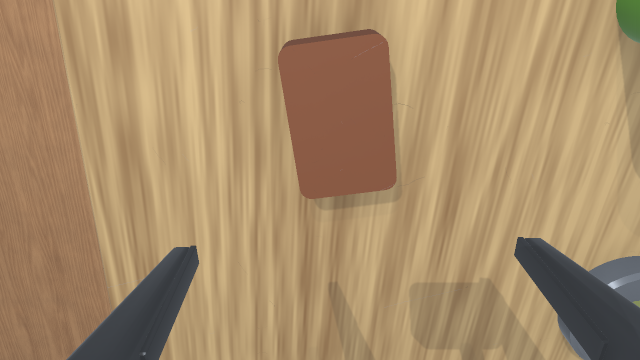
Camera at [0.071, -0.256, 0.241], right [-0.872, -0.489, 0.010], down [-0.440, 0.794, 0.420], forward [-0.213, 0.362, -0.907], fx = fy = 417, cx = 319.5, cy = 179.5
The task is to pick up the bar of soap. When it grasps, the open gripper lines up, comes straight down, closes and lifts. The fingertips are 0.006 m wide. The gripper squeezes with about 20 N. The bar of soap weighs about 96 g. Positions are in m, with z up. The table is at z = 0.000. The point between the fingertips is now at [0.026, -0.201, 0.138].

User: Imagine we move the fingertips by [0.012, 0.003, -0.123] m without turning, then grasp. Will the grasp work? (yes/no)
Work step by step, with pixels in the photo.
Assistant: Open fingertips: [232, 120] and [398, 116]
Their height above the table: 0.015 m
Way in: clear.
The fingers overlap it by 0.010 m from their tips.
Width at the pads: 0.055 m
Once gripped, the pads press on it about 5° from head-on.
Weight: about 96 g
Center of mass: [339, 116], 0.001 m horizontally from the middle of where it's gripped
The pads can hold that.
Answer: yes
